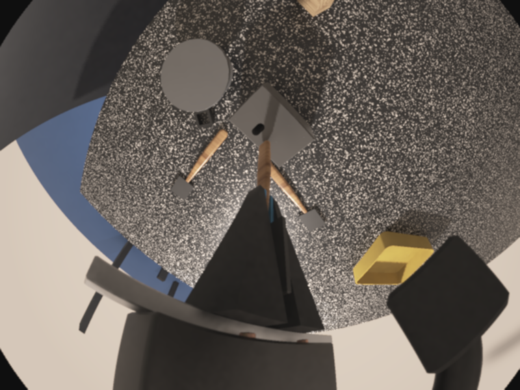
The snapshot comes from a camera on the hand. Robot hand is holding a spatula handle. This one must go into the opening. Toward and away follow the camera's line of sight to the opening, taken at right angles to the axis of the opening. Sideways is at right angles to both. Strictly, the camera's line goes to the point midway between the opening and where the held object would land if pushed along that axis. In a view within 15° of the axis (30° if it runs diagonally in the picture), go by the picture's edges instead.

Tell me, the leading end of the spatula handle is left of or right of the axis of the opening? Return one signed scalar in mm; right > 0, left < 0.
11.5
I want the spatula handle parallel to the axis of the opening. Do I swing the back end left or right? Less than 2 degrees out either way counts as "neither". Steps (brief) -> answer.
Leading end at (264, 143)
50 mm back along its center line: (264, 171)
If it were straight, that would be at (256, 166)
The difference has a component of 9.0 px right
At about 1.32 px/mm, that's 9.0 / 1.32 = 6.8 mm
Its back end leans asin(6.8 / 50) = 8° that way, so its leading end points left
Answer: left
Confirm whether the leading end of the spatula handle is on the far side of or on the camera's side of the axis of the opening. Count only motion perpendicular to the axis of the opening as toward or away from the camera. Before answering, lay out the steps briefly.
Leading end at (264, 143), opening at (258, 129)
Gap along the axis ≈ 1.8 mm
Pushed straight in, it lands at (264, 142)
Its miss has a component of 9.5 px away from the camera
Scale that way ≈ 0.95 px/mm
Offset = 9.5 / 0.95 = 10.0 mm
Answer: far side
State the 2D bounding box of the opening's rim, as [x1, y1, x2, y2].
[251, 123, 264, 135]
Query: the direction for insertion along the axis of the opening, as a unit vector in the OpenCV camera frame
[0.12, -0.59, 0.80]
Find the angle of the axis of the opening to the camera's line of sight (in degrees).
19 degrees
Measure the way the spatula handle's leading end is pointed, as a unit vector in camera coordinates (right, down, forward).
[0.00, -0.66, 0.75]
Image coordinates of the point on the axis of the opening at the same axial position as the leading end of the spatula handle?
(257, 130)
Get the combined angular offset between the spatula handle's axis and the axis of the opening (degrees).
8 degrees
